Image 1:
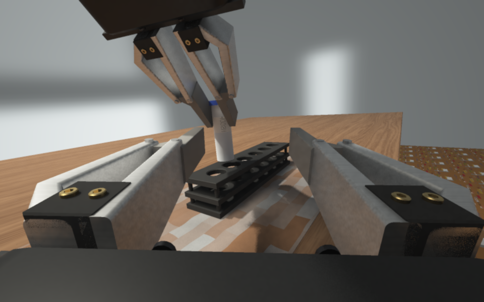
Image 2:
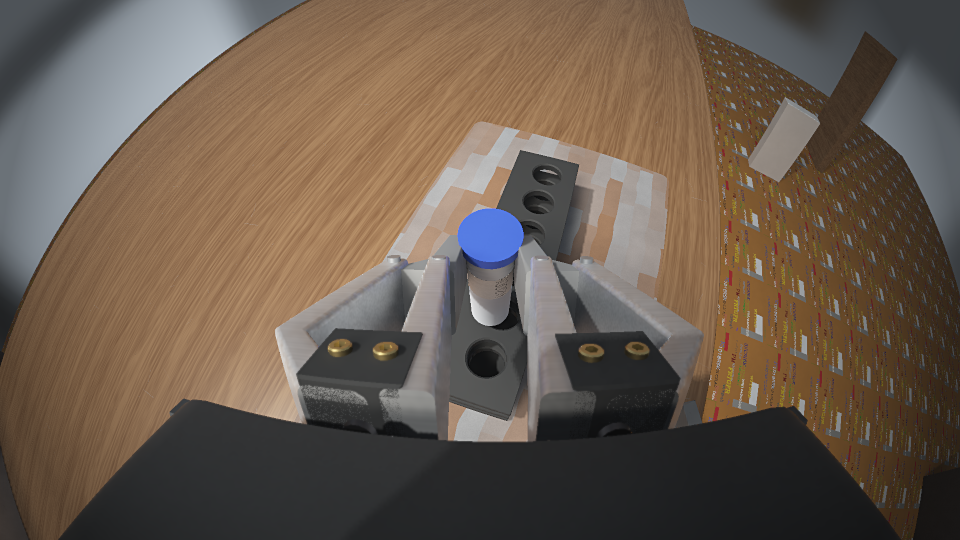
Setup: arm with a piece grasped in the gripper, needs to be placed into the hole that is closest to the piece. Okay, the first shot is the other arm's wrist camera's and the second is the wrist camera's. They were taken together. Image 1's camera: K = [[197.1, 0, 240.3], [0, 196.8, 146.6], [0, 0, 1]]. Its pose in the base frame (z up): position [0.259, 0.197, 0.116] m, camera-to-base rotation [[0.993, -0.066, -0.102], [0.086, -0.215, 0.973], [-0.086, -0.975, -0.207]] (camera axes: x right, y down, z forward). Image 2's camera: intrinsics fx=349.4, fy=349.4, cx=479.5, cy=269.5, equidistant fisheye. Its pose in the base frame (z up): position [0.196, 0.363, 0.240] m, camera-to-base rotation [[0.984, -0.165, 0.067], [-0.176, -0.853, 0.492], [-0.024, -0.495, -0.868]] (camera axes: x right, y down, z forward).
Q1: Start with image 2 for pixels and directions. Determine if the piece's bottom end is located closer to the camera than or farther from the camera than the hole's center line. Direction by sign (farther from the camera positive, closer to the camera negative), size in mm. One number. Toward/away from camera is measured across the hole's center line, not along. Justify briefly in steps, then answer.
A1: Image 2: tip at [490, 309], hole at [502, 311]
Image 1: tip at [225, 159], hole at [232, 164]
Let g be the gap along the axis, d the offset away from image 2's camera, and s the offset to the right in image 2
s ≈ -7.6 mm
In image 2 it looks 0.8 mm out along the axis: 0.39 g + 0.92 d + 0.04 s = 0.8
In image 1 it looks 6.8 mm out along the axis: 0.96 g + 0.27 d - 0.11 s = 6.8
Solving: g = 6.7 mm, d = -1.6 mm
So: -1.6

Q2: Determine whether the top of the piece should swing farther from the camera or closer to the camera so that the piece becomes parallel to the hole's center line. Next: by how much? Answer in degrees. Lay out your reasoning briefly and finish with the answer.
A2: If it were straight, the piece would be seen about 23° from end-on
It's seen about 23° from end-on
Its top leans 23 - 23 = 0°
So: 0°

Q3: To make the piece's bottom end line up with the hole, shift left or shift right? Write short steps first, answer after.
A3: Tip at [490, 309], hole at [502, 311]
Gap along the axis ≈ 6.7 mm
Pushed straight in, it lands at [490, 313]
Its miss has a component of 12.4 px left
Scale that way ≈ 1.62 px/mm
Offset = 12.4 / 1.62 = 7.7 mm
So: Right
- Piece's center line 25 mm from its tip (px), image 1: [223, 141]
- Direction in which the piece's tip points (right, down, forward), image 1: [0.09, 0.97, 0.21]
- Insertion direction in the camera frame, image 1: [0.09, 0.97, 0.21]
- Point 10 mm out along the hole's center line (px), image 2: [503, 304]
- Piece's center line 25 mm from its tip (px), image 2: [490, 290]
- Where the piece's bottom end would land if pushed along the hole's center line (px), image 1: [226, 164]
